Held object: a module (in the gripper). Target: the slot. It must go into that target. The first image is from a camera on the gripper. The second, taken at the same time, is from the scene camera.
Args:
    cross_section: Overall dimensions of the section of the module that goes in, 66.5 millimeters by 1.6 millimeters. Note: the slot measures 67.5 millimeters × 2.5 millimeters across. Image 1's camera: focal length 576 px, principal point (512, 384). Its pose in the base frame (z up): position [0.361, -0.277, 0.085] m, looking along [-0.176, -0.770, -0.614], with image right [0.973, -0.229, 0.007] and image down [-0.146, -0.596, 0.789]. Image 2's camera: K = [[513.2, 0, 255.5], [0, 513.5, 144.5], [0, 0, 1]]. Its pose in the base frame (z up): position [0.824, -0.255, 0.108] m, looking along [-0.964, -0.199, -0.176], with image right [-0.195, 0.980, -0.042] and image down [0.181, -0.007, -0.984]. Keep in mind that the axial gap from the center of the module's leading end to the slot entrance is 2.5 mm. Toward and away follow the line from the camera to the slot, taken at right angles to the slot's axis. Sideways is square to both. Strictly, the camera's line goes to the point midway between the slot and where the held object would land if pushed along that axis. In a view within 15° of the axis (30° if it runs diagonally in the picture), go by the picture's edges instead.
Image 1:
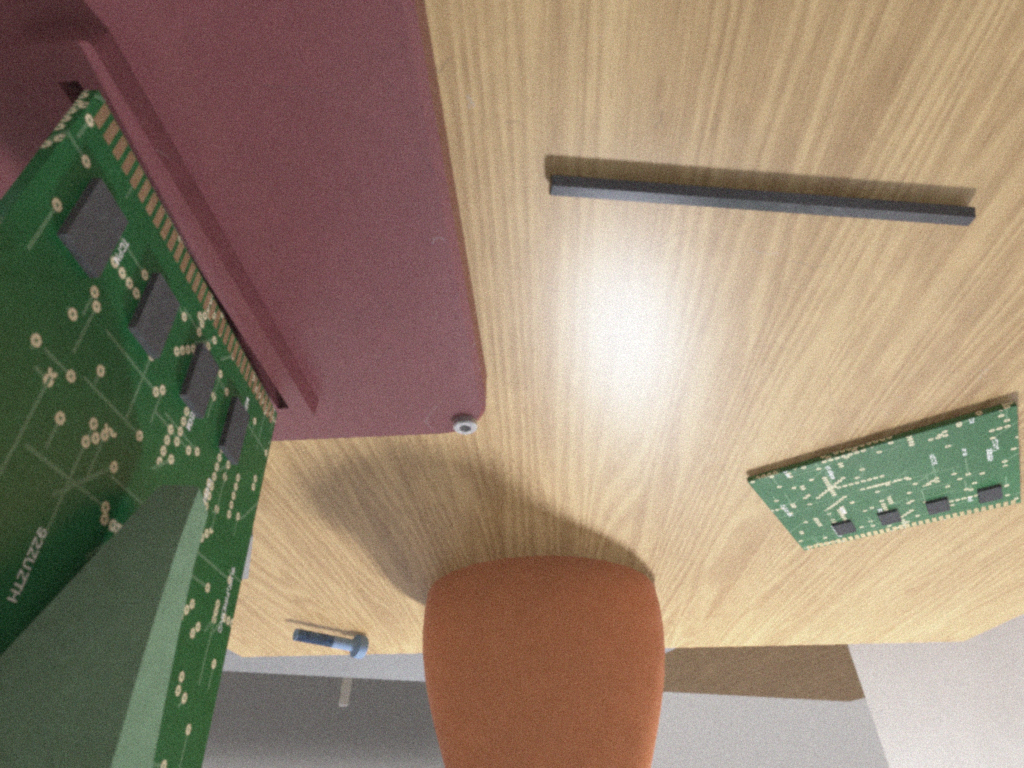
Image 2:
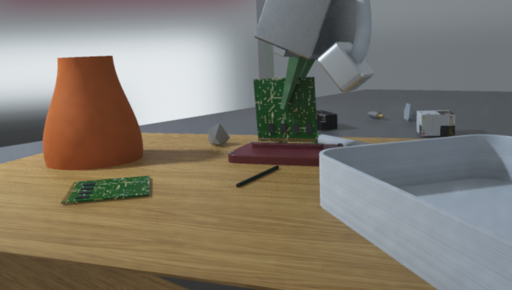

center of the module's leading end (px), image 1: (208, 297)
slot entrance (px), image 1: (205, 290)
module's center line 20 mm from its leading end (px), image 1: (173, 397)
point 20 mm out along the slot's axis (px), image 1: (161, 386)
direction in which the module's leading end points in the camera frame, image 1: [-0.07, -0.80, 0.60]
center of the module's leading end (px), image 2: (287, 141)
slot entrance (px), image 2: (287, 143)
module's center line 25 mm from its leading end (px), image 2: (285, 118)
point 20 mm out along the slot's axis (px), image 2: (286, 124)
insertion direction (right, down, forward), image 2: [0.04, 0.98, 0.18]
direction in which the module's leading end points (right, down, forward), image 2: [0.08, 0.97, 0.22]
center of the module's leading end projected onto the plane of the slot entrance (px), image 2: (287, 143)
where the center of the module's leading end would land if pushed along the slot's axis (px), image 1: (213, 286)

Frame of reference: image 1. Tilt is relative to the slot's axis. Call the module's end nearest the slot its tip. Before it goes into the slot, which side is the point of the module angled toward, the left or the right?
It's angled toward the left.

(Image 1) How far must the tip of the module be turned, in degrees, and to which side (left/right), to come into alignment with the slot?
3.3 degrees, right

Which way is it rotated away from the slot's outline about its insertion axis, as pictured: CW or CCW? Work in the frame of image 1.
CW

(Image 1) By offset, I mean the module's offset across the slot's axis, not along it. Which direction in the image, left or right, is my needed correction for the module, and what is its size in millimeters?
Left, 0.8 mm

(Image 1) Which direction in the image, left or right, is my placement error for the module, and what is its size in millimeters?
Right, 0.8 mm

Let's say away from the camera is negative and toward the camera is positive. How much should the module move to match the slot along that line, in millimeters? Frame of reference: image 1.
-1.6 mm

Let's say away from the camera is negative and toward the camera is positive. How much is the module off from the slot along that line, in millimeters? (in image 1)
+1.6 mm

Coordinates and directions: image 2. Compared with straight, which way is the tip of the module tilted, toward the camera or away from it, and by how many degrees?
Away from the camera, 2.8°

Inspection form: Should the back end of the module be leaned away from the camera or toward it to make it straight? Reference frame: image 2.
The back end should be leaned 2.8° away from the camera.
